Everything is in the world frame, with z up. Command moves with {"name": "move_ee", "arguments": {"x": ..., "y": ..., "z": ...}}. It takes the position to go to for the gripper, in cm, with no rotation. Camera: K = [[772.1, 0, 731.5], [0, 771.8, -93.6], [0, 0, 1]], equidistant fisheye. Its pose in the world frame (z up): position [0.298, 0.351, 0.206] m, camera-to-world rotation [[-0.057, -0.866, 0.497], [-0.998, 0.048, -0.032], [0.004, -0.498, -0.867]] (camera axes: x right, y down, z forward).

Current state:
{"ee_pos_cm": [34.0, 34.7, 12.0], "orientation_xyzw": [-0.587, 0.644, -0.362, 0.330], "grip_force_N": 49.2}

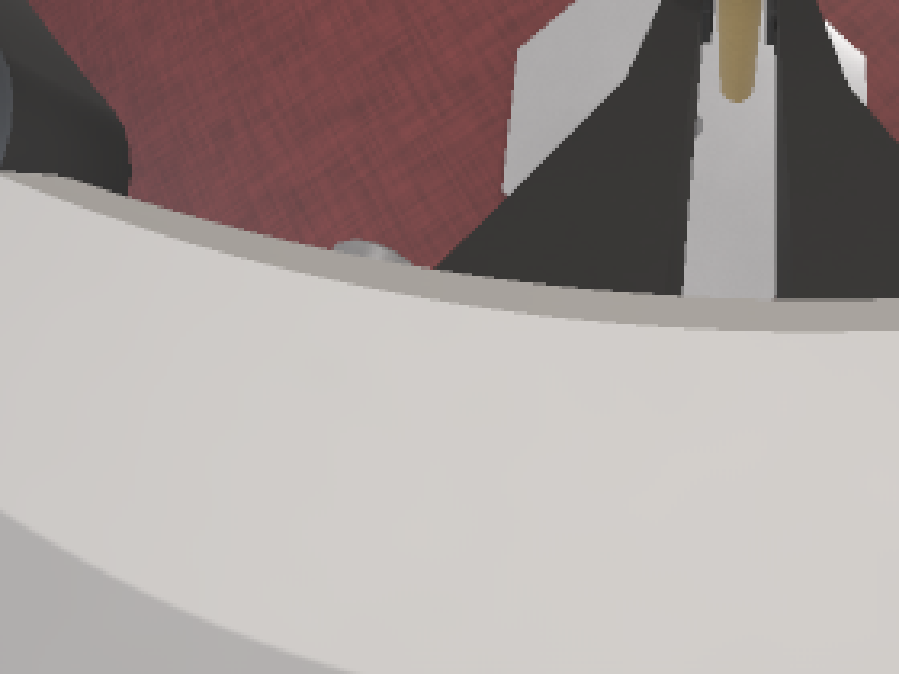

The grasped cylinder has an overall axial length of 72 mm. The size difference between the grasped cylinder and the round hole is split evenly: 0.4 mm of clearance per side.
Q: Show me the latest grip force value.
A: 49.2 N
